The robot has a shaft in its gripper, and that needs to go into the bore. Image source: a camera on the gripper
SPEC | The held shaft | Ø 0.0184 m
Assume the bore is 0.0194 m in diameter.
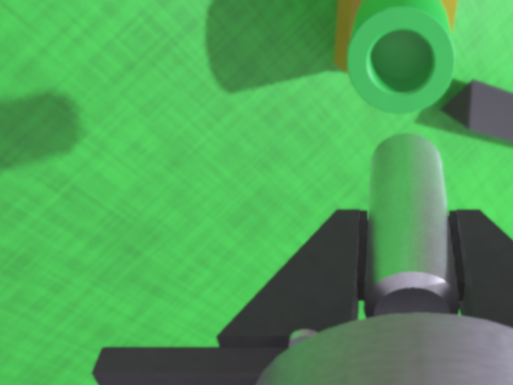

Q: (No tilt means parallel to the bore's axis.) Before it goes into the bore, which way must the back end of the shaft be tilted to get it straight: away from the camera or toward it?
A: The back end must be tilted 2.9° toward the camera.

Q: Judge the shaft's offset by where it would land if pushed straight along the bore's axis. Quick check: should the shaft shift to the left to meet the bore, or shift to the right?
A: It should shift to the left.

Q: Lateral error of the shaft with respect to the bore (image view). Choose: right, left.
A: Right

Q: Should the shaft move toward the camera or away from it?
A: toward

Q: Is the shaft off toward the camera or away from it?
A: away
